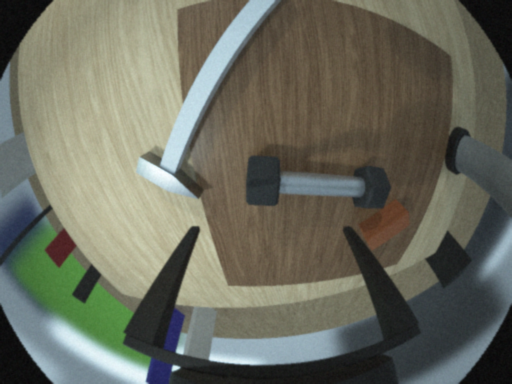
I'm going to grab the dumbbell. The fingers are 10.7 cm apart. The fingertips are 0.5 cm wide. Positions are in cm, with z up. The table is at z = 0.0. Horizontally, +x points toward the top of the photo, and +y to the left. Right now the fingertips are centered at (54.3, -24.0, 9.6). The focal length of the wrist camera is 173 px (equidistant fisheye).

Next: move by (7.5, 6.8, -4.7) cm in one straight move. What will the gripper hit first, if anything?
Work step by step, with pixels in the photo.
Path of the gripper's tip: (273, 230) to (188, 115)
Height above the table: 9.6 cm to 4.9 cm
Nothing is in the way.
Answer: Nothing

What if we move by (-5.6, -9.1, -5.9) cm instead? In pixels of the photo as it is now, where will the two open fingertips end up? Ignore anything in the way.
(299, 232) and (372, 228)

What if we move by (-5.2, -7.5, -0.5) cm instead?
(292, 267) and (383, 256)

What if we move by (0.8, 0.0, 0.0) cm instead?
(197, 219) and (346, 219)

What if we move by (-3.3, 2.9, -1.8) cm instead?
(183, 239) and (296, 243)

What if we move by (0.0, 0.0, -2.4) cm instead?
(207, 209) and (333, 210)

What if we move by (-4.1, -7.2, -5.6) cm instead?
(284, 224) and (366, 221)

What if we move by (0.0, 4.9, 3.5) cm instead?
(125, 253) and (285, 271)

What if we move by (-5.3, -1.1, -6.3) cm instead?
(231, 227) and (319, 227)
